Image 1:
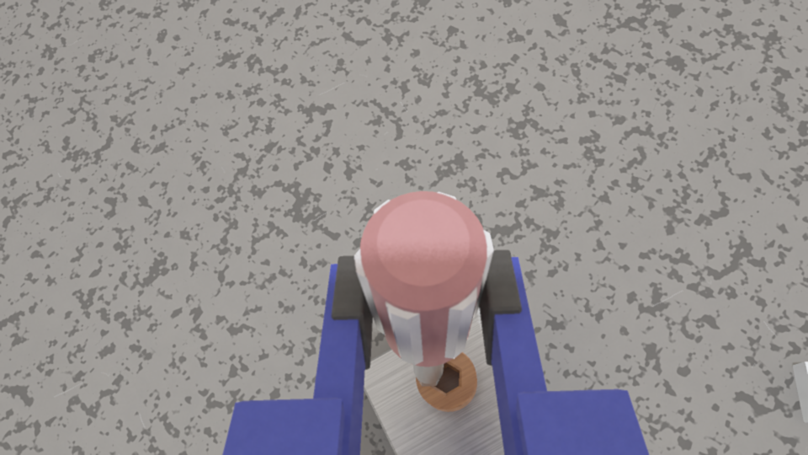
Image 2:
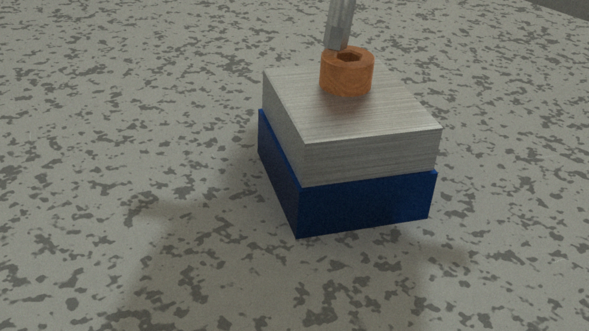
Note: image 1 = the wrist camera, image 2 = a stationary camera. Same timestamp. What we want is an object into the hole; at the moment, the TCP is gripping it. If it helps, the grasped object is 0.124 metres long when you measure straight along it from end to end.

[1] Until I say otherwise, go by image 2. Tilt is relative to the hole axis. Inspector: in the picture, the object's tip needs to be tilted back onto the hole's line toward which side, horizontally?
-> Right

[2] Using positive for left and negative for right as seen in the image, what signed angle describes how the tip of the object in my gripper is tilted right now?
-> 5°

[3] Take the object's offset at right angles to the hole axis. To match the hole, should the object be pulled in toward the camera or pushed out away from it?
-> Pulled in

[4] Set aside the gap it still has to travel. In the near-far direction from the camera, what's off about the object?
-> It's too far from the camera.

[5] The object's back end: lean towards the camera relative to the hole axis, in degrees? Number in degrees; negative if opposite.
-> -2
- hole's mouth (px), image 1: [446, 377]
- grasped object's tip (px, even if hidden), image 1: [428, 373]
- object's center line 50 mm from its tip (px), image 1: [427, 342]
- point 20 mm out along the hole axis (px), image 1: [441, 370]
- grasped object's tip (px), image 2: [334, 47]
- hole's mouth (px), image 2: [348, 55]
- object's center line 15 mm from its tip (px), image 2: [341, 10]
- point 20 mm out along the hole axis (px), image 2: [353, 6]
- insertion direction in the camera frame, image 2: [-0.05, 0.82, 0.57]
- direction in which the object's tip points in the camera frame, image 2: [-0.14, 0.83, 0.55]
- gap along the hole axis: 2 mm
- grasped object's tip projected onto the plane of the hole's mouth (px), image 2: [333, 52]
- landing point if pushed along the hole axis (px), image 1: [429, 374]

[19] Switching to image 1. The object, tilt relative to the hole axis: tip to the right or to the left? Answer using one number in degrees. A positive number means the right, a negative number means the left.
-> -5

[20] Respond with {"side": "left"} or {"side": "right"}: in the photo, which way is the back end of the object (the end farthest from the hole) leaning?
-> {"side": "right"}

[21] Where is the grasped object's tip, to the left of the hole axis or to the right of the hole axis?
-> left

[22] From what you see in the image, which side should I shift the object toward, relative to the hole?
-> The right
